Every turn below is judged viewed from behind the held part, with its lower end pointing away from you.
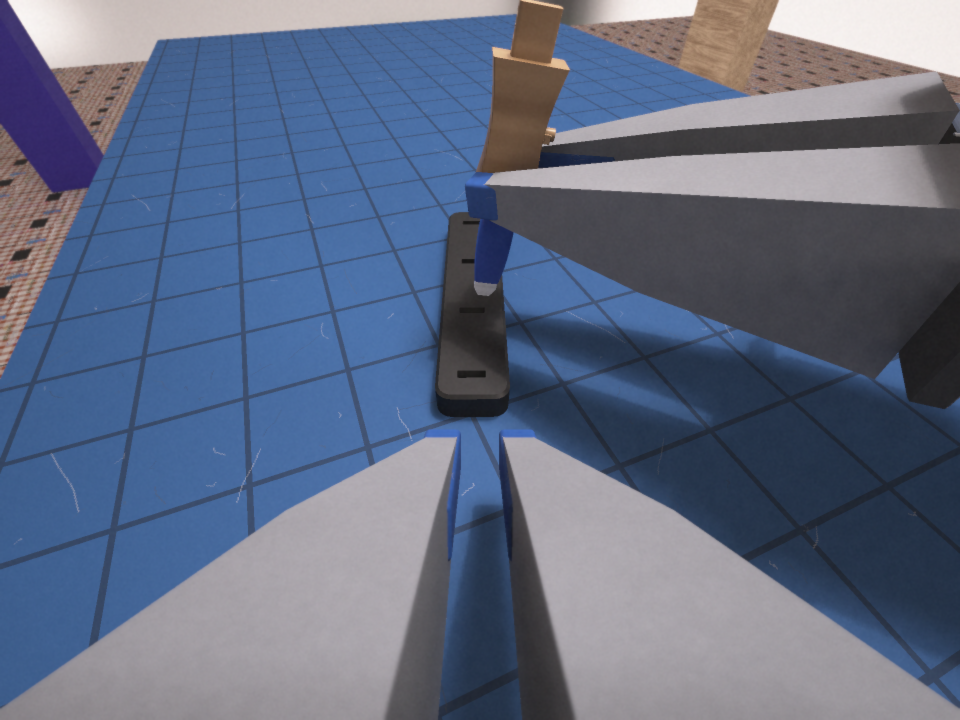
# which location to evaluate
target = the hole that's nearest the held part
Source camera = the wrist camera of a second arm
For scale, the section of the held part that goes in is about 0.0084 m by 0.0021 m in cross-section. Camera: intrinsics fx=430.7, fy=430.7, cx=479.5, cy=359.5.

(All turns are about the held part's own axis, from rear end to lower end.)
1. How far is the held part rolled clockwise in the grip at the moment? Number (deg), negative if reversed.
-25

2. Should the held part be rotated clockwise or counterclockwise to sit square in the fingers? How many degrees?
Clockwise, 25°
